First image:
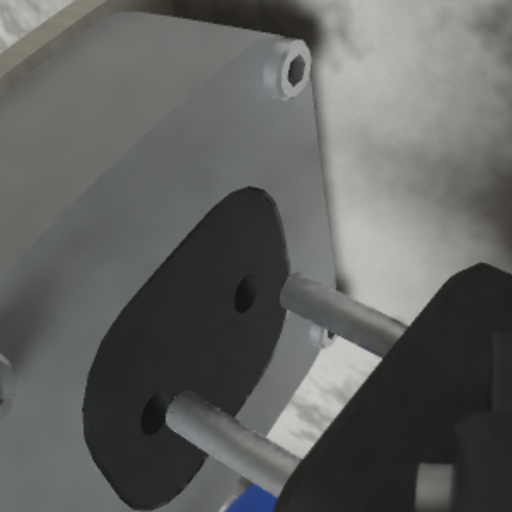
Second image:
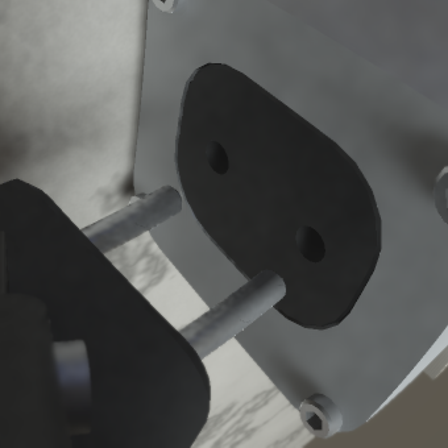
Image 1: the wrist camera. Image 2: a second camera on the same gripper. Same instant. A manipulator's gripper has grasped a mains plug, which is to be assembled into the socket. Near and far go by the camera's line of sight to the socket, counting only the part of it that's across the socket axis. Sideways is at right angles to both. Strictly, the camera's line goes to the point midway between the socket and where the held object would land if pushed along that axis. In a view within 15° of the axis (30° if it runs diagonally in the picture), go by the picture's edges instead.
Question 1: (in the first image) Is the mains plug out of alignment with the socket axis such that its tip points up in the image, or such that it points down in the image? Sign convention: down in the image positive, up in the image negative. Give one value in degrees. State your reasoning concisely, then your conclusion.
Tip at [234, 345]
20 mm back along its center line: [389, 430]
If it were straight, that would be at [401, 409]
The difference has a component of 24.0 px down in the image
At about 10.19 px/mm, that's 24.0 / 10.19 = 2.4 mm
Its back end leans asin(2.4 / 20) = 7° that way, so its tip points up in the image
Answer: -7

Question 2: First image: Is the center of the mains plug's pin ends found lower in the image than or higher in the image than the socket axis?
higher

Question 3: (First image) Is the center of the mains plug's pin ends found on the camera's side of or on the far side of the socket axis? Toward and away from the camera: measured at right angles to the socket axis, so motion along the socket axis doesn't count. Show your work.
The first image: tip at [234, 345], socket at [202, 350]
The second image: tip at [222, 238], socket at [261, 198]
Let g be the gap along the axis, d the offset away from the first image's camera, and s the offset downward in the first image
s ≈ -1.9 mm
In the first image it looks 3.0 mm out along the axis: 0.86 g + 0.52 d + 0.01 s = 3.0
In the second image it looks 2.2 mm across the axis (down is positive): -0.88 d + 0.48 s = 2.2
Solving: g = 5.6 mm, d = -3.5 mm
Answer: camera's side

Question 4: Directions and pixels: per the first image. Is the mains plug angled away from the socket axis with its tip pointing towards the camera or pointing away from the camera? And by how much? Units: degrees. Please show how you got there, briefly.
If it were straight, the mains plug would be seen about 61° from end-on
It's seen about 59° from end-on
Its back end leans 61 - 59 = 2° towards the camera, so its tip points away from the camera
Answer: away, 2°
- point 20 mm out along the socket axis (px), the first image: [354, 411]
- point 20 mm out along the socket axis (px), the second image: [129, 264]
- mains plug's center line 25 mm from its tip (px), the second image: [56, 336]
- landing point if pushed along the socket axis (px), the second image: [255, 220]
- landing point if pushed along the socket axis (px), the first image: [193, 328]

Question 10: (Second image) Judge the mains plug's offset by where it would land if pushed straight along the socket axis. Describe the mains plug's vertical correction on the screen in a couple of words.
Move it up

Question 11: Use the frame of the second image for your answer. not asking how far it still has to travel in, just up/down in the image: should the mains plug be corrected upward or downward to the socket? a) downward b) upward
b
